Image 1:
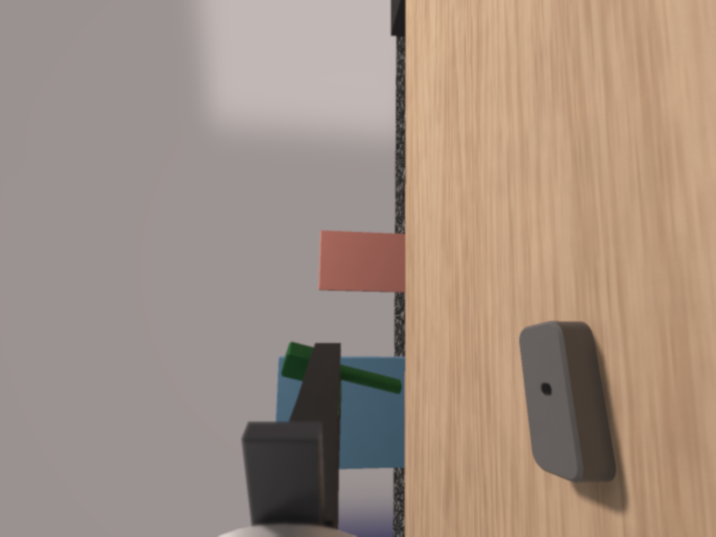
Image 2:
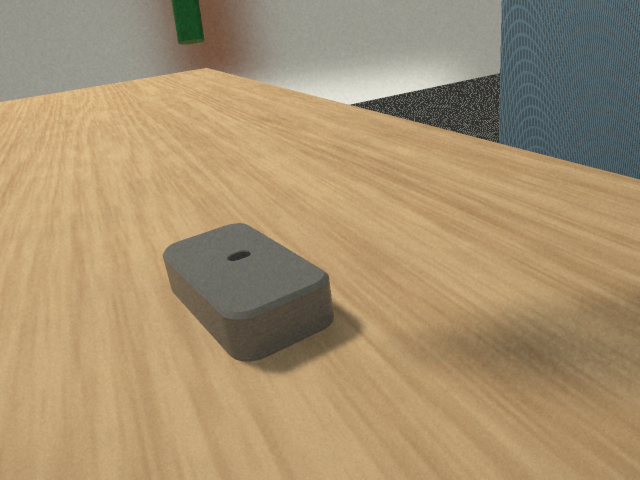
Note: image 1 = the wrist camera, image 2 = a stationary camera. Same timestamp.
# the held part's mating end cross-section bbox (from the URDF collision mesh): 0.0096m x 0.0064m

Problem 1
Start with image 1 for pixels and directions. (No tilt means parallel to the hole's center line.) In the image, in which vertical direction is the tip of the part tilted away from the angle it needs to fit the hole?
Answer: Down
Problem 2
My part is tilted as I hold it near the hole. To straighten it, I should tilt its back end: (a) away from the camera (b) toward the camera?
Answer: a
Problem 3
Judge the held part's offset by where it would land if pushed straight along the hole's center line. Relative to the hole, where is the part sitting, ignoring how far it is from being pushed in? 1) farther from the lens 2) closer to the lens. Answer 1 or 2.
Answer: 1
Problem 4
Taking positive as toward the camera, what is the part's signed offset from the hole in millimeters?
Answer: -1.1 mm
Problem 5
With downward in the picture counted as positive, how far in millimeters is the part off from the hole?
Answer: -1.8 mm
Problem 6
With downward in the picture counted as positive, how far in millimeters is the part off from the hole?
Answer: -1.8 mm
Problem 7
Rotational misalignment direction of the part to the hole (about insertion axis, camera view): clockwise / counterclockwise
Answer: clockwise
